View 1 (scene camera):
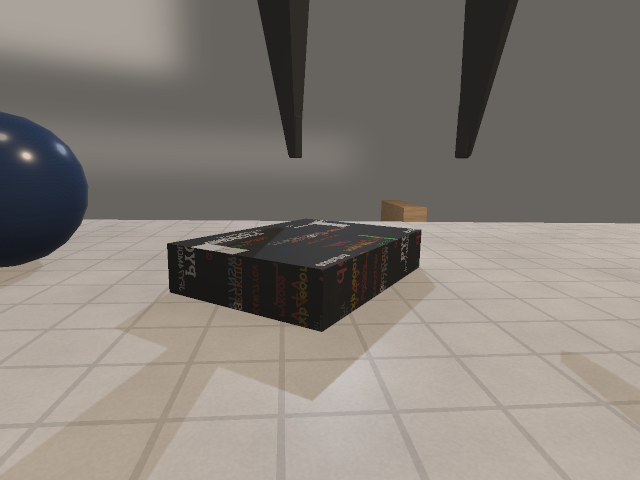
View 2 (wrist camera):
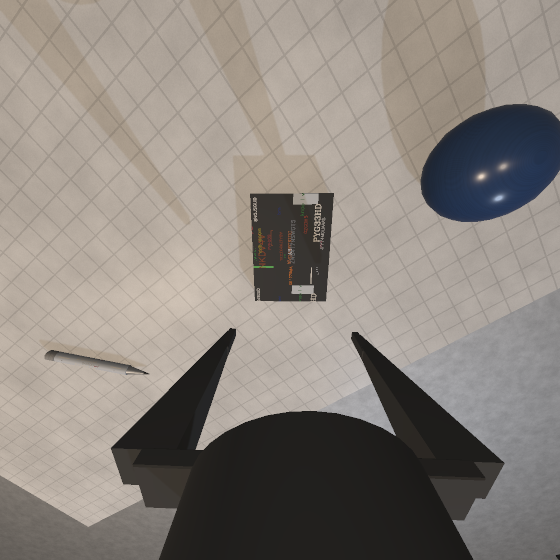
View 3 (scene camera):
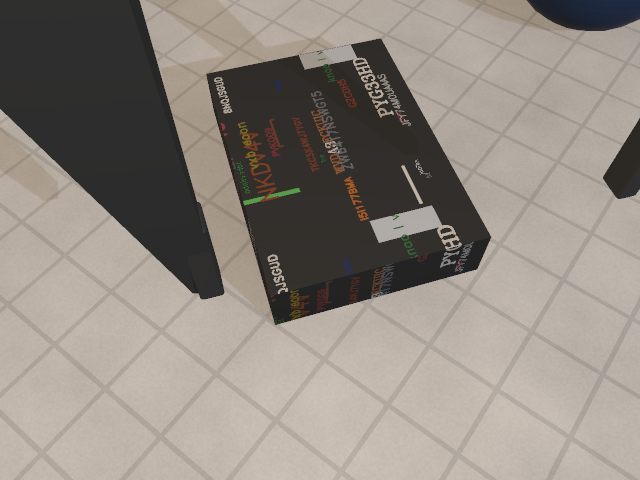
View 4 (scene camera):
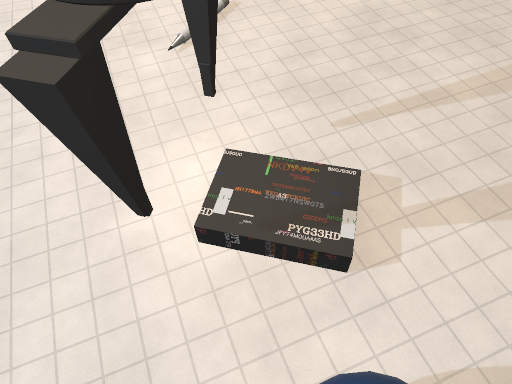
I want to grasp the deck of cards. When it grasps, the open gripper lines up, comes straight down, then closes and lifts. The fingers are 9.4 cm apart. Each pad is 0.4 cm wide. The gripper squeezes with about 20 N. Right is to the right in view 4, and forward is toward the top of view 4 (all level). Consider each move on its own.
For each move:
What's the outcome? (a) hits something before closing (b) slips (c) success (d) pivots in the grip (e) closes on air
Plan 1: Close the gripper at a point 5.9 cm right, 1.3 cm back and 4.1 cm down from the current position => c
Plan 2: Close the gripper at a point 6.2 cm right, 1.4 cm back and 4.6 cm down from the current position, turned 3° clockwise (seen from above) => c
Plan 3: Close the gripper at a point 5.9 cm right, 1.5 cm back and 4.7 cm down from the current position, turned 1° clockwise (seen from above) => c
